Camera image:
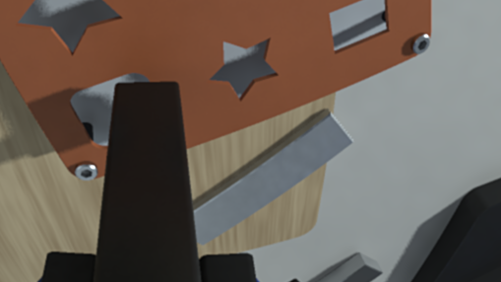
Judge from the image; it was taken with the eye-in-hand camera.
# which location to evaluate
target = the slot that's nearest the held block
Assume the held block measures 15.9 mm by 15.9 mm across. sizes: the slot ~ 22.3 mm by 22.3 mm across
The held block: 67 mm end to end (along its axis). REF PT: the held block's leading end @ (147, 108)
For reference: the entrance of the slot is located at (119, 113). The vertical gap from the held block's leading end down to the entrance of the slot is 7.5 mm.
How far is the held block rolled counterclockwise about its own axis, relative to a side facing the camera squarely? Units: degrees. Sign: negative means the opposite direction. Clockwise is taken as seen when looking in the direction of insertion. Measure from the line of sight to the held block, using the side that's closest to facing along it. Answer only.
1

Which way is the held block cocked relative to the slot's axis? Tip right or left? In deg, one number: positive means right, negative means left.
6

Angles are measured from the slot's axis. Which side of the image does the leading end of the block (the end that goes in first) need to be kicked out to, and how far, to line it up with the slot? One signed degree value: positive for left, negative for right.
6°

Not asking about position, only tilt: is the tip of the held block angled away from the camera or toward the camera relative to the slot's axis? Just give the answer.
away

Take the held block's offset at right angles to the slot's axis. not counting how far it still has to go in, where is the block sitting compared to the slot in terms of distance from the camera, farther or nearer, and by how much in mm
nearer, 6 mm

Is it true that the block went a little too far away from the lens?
No

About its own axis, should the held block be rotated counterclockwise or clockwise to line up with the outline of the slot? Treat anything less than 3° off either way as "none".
counterclockwise

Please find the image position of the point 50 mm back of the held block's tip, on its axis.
(147, 272)

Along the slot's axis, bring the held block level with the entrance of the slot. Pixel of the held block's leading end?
(144, 91)
